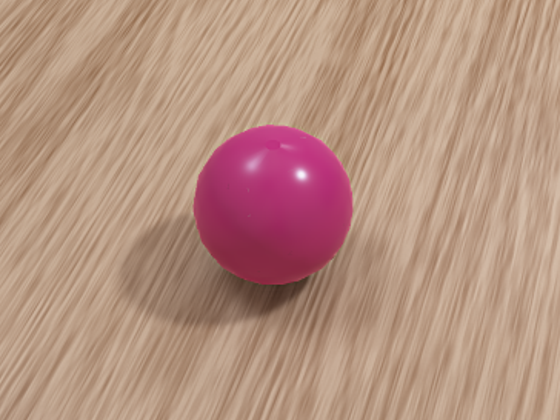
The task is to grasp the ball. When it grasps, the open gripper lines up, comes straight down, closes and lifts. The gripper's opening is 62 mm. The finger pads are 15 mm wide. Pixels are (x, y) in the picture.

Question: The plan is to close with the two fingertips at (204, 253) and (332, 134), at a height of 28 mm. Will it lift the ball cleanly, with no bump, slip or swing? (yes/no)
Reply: yes
